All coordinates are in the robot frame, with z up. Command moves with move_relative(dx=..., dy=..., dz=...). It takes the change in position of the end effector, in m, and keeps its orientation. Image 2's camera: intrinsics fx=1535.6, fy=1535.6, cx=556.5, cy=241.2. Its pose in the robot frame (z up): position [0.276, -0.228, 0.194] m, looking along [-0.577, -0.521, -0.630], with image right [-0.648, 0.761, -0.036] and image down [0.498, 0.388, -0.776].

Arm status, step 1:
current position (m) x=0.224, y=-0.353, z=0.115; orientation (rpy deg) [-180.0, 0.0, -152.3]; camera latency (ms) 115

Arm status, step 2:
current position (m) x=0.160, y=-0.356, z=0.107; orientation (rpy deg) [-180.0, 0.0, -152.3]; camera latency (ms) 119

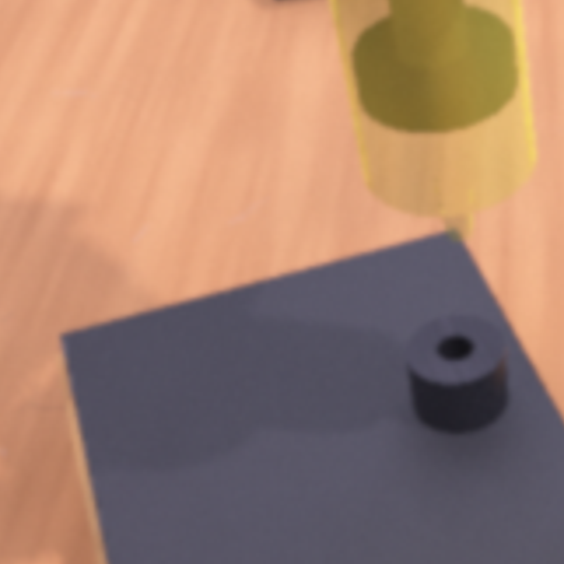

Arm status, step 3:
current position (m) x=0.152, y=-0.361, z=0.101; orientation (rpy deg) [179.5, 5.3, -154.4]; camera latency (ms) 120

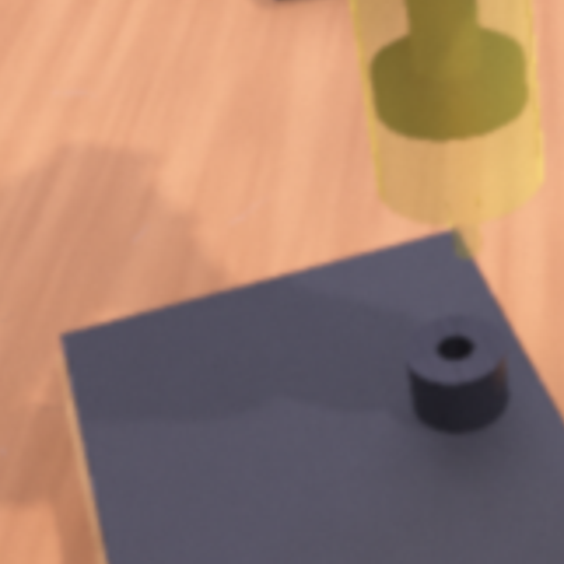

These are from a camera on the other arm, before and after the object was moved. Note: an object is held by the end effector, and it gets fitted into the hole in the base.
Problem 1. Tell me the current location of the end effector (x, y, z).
x=0.152, y=-0.361, z=0.101

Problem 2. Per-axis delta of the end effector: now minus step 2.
x=-0.008, y=-0.005, z=-0.006
